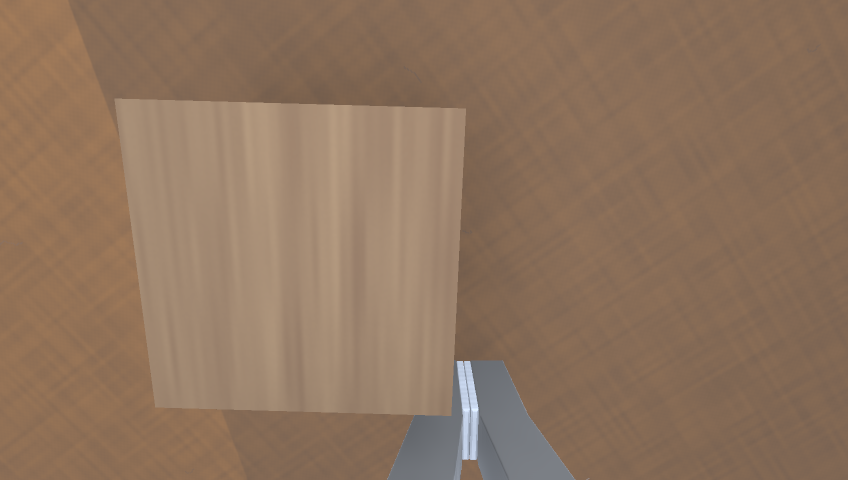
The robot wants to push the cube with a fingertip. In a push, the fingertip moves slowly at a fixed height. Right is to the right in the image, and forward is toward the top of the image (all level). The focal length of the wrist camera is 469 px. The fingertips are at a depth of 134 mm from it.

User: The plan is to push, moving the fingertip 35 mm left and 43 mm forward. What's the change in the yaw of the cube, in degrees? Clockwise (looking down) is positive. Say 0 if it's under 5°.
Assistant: 0

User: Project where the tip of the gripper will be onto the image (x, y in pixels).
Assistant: (333, 236)

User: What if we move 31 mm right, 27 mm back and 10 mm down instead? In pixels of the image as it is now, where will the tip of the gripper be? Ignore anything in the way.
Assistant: (556, 441)

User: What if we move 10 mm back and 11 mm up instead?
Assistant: (465, 439)

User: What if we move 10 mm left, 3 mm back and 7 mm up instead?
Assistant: (426, 405)

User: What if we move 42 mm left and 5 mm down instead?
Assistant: (317, 373)
